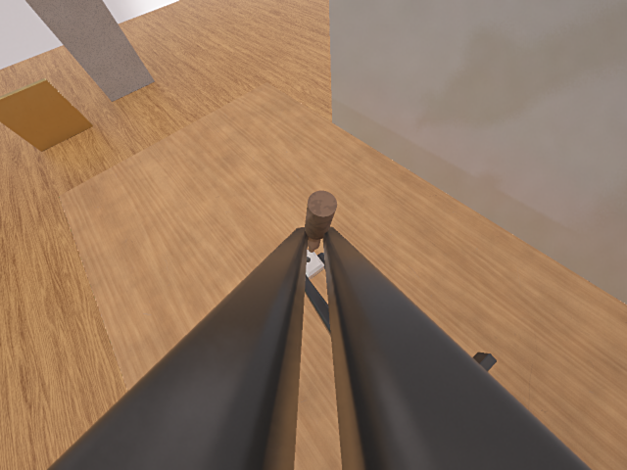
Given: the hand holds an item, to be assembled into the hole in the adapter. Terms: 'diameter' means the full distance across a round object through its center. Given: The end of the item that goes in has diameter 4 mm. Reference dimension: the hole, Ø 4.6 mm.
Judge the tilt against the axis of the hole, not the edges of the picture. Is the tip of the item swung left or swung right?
It's swung left.

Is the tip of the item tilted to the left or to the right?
The tip is tilted to the left.

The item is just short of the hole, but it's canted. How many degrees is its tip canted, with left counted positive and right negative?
+3°

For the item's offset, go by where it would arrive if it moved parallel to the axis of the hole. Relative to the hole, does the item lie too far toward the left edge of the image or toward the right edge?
It lies too far toward the right edge.

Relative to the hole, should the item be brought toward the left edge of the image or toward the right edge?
It should be brought toward the left edge.
